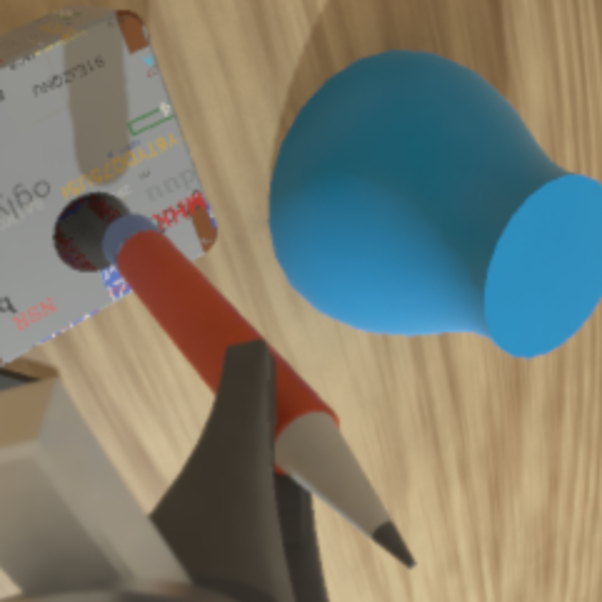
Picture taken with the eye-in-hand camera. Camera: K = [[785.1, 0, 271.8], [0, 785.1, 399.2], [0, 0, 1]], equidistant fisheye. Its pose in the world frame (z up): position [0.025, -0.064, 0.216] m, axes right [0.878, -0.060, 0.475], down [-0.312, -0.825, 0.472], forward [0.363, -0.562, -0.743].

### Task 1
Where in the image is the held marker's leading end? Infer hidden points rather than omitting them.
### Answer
x=128, y=238
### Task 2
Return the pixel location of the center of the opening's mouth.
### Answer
x=94, y=232
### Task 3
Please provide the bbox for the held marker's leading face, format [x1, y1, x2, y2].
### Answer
[105, 216, 150, 259]
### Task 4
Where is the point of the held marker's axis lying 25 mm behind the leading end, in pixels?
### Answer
x=178, y=296
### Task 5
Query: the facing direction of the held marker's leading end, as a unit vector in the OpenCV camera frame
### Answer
[-0.49, -0.56, 0.67]
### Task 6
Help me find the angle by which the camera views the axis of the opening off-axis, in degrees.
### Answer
24
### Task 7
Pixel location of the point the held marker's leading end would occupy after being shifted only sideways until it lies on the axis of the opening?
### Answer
x=109, y=248
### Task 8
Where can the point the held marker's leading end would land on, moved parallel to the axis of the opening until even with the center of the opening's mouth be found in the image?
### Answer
x=112, y=223
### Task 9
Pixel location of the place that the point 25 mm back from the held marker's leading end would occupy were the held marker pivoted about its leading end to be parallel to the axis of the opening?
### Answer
x=175, y=282
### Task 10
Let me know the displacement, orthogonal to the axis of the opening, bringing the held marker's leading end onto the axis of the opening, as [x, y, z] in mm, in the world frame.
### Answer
[-4.2, -0.9, 0.0]
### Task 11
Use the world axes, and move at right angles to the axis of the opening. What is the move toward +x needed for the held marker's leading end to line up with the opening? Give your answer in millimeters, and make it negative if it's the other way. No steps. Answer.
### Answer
-4.2
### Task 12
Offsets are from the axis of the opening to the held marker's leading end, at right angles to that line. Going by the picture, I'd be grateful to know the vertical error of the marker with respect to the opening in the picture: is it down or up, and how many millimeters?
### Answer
Up, 1.2 mm
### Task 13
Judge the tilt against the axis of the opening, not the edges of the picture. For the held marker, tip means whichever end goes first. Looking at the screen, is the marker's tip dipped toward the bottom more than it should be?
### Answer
No
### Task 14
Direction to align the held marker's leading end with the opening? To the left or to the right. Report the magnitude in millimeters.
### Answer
4.1 mm left
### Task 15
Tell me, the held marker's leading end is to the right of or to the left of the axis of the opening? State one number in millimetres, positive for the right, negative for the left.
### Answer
4.1
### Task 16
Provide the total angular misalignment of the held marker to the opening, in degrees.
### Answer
7
